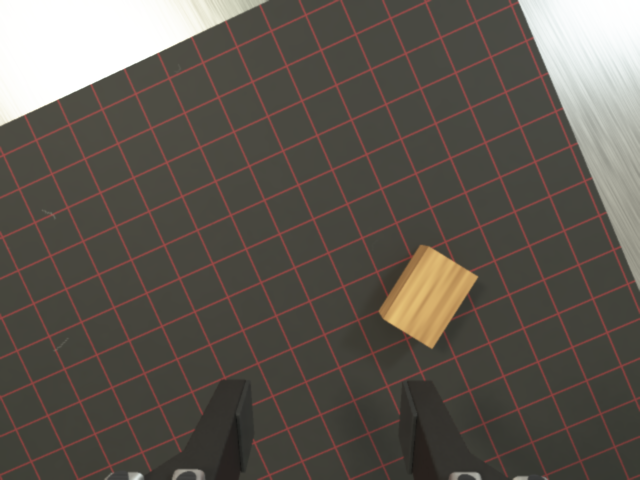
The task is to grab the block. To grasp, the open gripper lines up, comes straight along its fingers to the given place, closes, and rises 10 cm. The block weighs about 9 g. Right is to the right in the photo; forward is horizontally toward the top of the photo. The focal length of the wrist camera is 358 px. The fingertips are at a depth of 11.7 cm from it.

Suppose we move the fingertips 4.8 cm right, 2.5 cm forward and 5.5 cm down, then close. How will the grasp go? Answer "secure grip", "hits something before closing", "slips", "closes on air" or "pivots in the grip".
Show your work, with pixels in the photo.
Open fingertips: (375, 297) and (476, 297)
Their height above the table: 0.7 cm
Way in: clear.
The fingers overlap it by 1.1 cm from their tips.
Width at the pads: 4.1 cm
Once gripped, the pads press on it head-on.
Weight: about 9 g
Center of mass: (425, 294)
The pads can hold that.
Answer: secure grip
